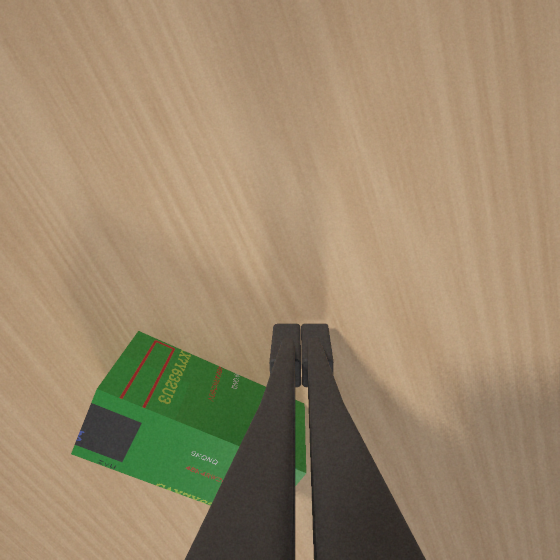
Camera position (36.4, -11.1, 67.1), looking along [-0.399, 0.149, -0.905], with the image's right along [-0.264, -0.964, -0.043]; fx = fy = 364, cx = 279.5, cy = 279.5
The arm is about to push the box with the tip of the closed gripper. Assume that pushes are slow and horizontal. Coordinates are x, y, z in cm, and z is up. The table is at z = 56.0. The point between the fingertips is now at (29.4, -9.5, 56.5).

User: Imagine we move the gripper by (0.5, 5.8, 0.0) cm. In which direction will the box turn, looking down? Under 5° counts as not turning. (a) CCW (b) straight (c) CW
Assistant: a

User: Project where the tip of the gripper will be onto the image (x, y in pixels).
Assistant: (142, 355)

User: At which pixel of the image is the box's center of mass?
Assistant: (199, 426)
